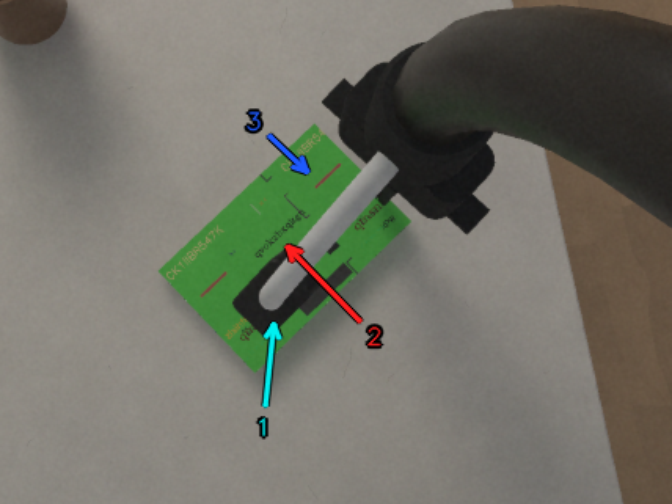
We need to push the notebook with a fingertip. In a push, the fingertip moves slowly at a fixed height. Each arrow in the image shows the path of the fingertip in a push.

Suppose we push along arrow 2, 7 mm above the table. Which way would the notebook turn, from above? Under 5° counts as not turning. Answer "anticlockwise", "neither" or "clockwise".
neither
